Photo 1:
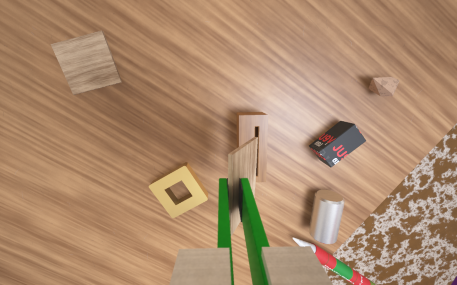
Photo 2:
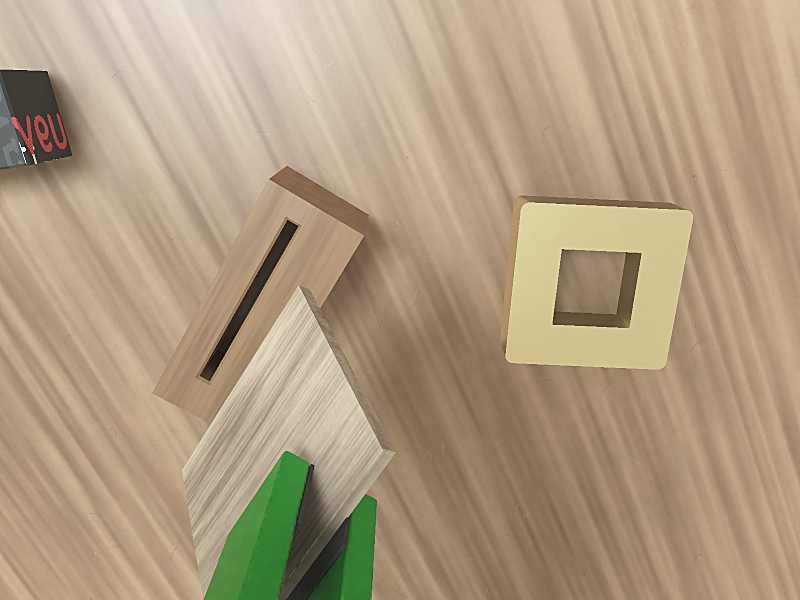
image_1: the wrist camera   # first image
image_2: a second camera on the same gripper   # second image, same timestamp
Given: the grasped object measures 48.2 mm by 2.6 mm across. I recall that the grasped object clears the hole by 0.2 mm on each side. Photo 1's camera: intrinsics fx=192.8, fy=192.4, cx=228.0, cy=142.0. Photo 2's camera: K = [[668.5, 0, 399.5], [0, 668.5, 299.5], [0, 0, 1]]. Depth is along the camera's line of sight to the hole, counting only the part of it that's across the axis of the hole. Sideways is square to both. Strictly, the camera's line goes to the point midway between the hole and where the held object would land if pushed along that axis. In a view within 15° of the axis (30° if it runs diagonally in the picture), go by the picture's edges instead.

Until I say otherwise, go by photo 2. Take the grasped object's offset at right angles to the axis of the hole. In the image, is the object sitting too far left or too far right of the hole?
Right
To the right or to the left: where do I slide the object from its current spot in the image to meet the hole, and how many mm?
To the left, 8.3 mm
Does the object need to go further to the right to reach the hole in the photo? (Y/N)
N
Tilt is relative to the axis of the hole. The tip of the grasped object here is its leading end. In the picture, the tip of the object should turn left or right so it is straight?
right
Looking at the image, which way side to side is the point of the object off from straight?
Left
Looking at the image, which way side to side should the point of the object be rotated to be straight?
Right
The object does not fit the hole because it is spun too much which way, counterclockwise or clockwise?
clockwise
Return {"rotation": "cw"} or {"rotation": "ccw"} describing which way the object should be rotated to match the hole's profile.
{"rotation": "ccw"}
